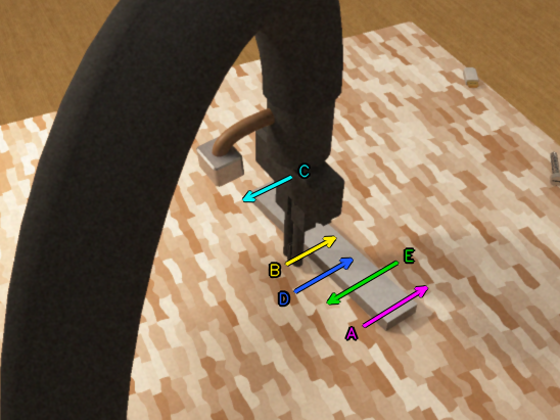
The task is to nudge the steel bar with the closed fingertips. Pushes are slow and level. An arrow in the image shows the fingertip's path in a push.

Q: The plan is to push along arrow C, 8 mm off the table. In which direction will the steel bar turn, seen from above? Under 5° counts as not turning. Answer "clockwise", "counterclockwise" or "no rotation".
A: counterclockwise
